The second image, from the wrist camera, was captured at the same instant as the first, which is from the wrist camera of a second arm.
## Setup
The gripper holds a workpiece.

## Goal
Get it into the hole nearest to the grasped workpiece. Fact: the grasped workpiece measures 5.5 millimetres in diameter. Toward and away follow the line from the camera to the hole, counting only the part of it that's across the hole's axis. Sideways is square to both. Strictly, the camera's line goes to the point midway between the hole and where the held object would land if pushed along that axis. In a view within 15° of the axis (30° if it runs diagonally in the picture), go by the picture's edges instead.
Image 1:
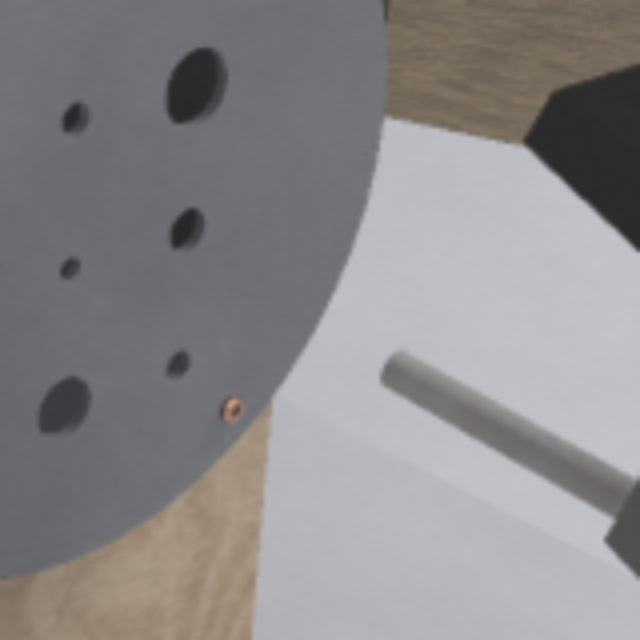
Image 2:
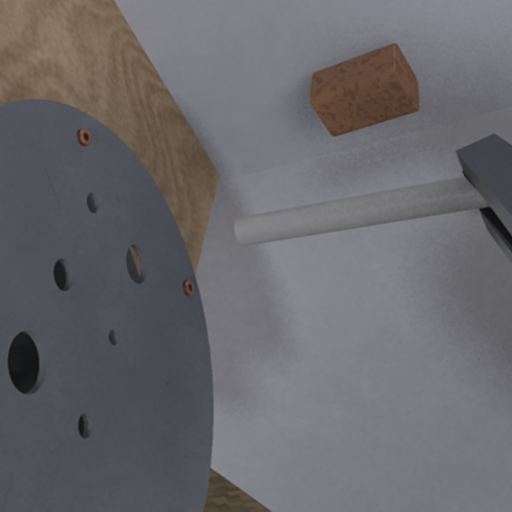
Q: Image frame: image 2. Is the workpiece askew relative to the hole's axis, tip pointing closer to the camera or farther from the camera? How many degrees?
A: Closer, 2°
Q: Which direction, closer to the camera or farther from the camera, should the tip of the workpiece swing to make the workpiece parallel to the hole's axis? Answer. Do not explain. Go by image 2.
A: Farther
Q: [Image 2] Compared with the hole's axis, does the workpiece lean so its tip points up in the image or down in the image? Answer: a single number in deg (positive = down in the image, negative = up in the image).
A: 1
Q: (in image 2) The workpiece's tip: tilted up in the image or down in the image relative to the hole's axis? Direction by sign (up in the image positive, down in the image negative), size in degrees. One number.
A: -1
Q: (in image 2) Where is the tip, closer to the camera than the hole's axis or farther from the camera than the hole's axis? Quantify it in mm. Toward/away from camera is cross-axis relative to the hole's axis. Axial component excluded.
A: Farther, 3.5 mm
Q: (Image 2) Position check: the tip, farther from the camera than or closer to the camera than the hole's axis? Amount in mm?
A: Farther, 3.5 mm
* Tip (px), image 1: (394, 369)
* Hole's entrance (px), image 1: (187, 231)
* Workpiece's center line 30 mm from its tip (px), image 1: (582, 474)
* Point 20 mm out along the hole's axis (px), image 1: (285, 279)
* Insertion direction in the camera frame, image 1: [-0.62, -0.31, 0.72]
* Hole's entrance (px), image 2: (63, 274)
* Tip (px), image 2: (240, 232)
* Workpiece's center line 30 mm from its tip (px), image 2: (407, 203)
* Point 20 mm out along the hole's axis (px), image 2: (141, 263)
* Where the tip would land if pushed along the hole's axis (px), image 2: (70, 258)
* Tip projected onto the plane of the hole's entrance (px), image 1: (184, 260)
